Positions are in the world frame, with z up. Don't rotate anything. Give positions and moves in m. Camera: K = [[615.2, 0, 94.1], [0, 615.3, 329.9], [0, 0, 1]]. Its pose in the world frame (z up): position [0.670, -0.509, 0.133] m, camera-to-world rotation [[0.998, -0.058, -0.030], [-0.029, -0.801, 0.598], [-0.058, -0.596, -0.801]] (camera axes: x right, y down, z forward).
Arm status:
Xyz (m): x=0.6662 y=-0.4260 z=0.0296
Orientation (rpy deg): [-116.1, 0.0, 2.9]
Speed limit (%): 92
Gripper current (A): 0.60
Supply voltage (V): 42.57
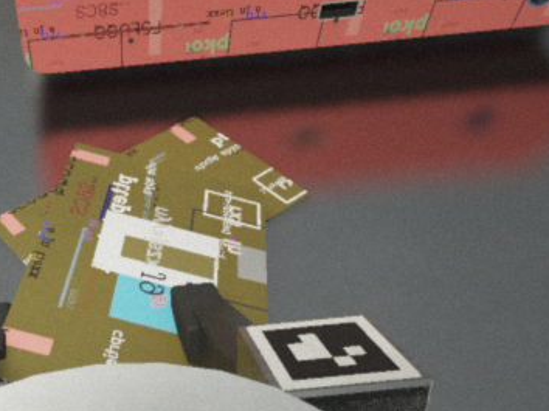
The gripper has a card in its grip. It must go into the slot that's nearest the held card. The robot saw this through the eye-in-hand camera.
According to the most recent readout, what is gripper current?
0.60 A

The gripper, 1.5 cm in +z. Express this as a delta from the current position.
x=0.0000 y=0.0000 z=0.0150

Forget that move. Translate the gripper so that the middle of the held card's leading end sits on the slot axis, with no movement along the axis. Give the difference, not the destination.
x=-0.0029 y=-0.0001 z=0.0037
